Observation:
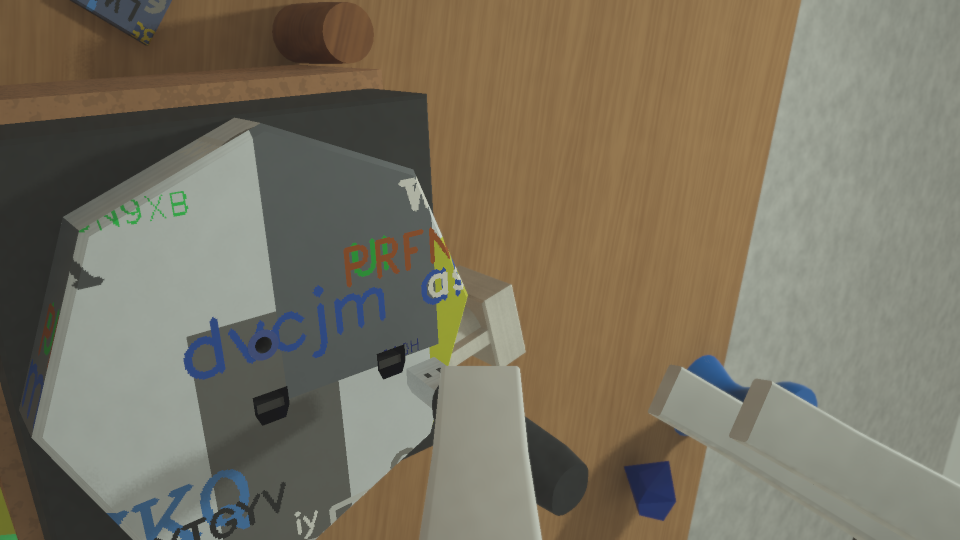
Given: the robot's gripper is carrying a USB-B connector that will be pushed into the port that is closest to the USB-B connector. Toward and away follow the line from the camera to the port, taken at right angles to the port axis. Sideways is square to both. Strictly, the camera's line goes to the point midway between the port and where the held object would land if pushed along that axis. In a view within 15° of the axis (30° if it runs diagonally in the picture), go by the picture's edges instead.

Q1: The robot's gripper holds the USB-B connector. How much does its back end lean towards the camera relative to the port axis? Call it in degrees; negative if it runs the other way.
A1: -4.1

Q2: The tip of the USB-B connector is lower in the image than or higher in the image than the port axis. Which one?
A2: Higher

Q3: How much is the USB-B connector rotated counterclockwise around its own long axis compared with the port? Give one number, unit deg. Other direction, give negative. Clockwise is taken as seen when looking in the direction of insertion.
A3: 2.8
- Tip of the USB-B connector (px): (420, 375)
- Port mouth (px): (391, 362)
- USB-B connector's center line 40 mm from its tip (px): (535, 463)
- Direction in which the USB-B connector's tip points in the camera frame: [-0.63, -0.34, 0.70]
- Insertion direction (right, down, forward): [-0.64, -0.23, 0.73]
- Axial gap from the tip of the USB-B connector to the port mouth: 11.9 mm
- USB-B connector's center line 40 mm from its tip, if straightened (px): (537, 444)
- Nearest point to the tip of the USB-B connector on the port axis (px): (419, 379)
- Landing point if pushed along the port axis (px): (392, 358)
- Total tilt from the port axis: 6.3°
